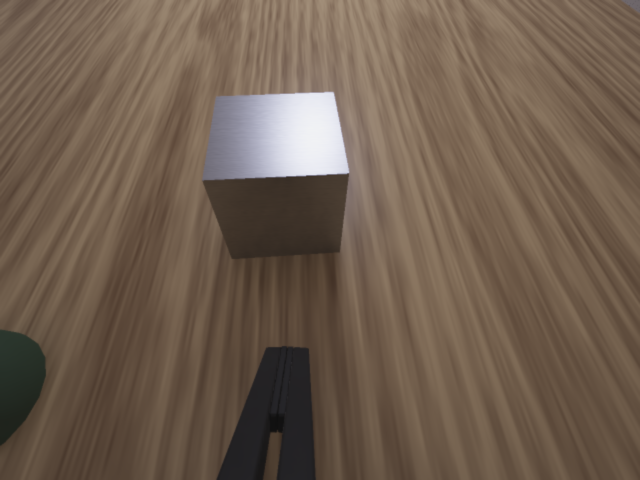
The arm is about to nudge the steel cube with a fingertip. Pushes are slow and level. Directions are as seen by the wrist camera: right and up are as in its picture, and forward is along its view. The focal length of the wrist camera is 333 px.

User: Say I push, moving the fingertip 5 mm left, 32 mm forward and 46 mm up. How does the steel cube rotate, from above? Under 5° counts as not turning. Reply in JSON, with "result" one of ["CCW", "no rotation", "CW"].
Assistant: {"result": "no rotation"}

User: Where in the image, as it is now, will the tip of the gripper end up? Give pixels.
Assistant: [284, 227]

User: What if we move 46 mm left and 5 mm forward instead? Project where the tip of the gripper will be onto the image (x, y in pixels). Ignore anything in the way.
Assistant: [165, 349]
